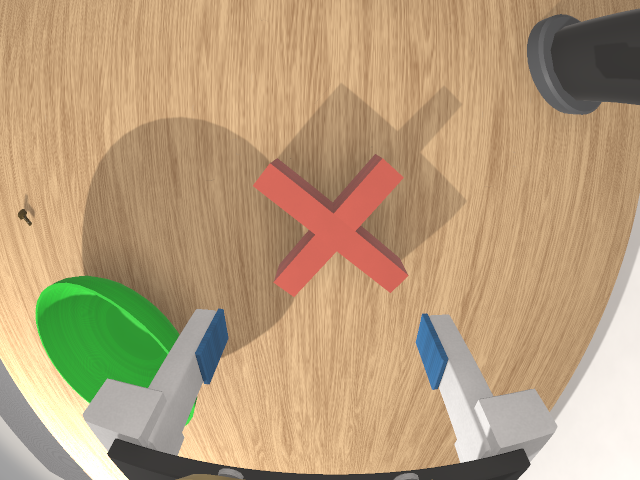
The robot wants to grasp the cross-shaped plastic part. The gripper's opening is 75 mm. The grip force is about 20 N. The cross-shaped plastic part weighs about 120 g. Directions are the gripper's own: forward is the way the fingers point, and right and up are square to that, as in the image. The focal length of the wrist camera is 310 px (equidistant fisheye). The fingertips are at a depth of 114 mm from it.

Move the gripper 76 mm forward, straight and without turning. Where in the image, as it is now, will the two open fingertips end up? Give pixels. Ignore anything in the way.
(262, 249) and (386, 251)

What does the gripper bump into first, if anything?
Nothing
